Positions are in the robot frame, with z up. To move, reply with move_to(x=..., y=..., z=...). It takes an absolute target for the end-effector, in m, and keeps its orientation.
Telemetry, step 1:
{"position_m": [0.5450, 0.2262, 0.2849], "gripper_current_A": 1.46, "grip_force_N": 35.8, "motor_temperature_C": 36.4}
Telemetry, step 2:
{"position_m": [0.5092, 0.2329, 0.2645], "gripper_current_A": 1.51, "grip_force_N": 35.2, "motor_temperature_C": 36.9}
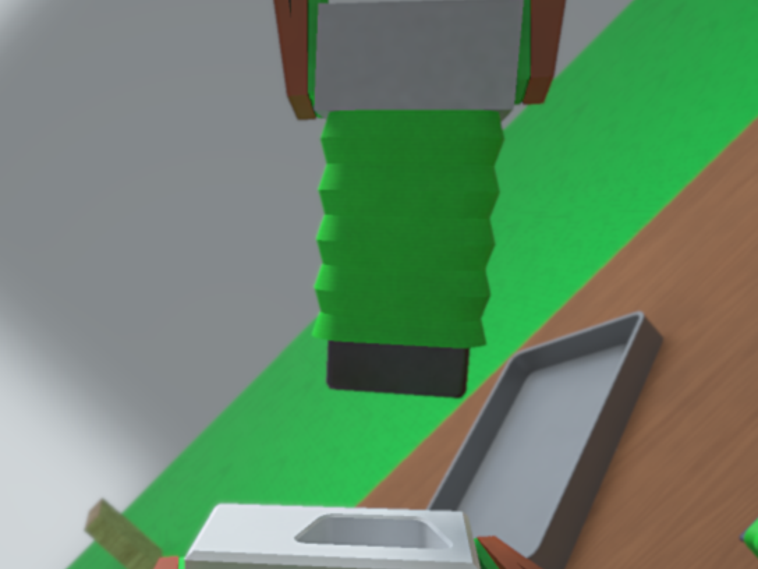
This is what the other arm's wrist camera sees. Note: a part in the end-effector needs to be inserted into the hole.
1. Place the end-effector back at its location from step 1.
move_to(x=0.5450, y=0.2262, z=0.2849)

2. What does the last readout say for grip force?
35.2 N

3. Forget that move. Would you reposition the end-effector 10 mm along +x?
move_to(x=0.5192, y=0.2329, z=0.2645)
